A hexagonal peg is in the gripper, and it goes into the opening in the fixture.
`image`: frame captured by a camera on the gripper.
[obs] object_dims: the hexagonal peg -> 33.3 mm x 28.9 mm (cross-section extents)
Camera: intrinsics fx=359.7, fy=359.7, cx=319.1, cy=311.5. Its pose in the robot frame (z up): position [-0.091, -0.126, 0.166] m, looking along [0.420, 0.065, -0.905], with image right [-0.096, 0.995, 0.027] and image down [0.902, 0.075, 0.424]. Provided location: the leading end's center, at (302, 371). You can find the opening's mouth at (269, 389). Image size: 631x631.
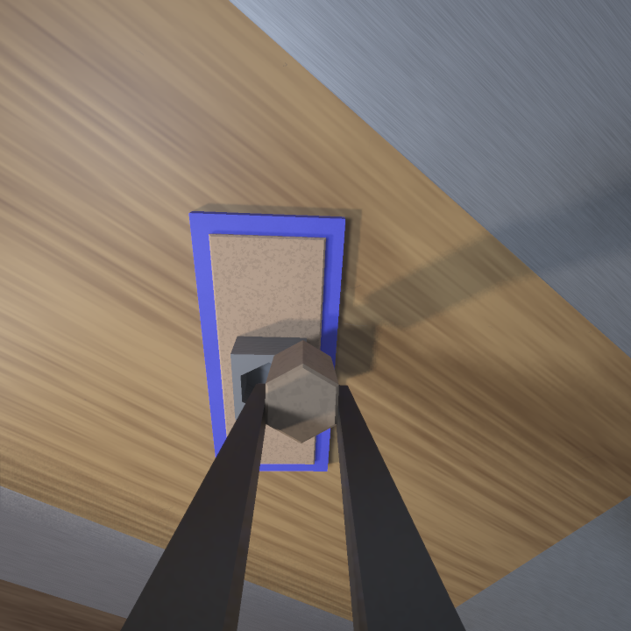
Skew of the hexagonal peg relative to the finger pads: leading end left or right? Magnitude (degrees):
0 degrees
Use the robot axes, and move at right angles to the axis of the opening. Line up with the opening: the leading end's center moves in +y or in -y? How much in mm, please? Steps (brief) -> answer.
Move right ≈ -16.3 mm, along [0.03, 1.00, 0.00]
Move away from the camera ≈ 17.4 mm, along [1.00, -0.03, 0.00]
y: -16.3 × 1.0 + 17.4 × -0.03 = -16.8 mm
Answer: -y, 16.8 mm
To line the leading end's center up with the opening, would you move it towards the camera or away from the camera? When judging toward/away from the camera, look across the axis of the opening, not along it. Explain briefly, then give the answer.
Leading end at (302, 371), opening at (269, 389)
Gap along the axis ≈ 5.5 mm
Pushed straight in, it lands at (302, 365)
Its miss has a component of 26.9 px towards the camera
Scale that way ≈ 1.54 px/mm
Offset = 26.9 / 1.54 = 17.5 mm
Answer: Away
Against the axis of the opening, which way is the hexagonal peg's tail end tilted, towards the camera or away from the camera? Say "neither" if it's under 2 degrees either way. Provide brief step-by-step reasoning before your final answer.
Leading end at (302, 371)
30 mm back along its center line: (301, 392)
If it were straight, that would be at (301, 410)
The difference has a component of 16.0 px towards the camera
At about 1.84 px/mm, that's 16.0 / 1.84 = 8.7 mm
Its tail end leans asin(8.7 / 30) = 17° that way, so its leading end points away from the camera
Answer: Towards
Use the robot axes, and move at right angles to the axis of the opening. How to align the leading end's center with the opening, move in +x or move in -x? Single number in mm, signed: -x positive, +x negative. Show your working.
Move right ≈ -16.3 mm, along [0.03, 1.00, 0.00]
Move away from the camera ≈ 17.4 mm, along [1.00, -0.03, 0.00]
x: -16.3 × 0.03 + 17.4 × 1.0 = 16.9 mm
Answer: -16.9
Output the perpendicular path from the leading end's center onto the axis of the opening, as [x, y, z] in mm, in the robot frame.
[17.0, -16.7, 0.0]
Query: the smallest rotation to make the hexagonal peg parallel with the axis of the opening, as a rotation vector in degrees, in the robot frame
[-1, 17, 0]
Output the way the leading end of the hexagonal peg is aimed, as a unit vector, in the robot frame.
[0.29, 0.01, -0.96]
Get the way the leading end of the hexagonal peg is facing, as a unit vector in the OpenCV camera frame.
[-0.05, -0.14, 0.99]
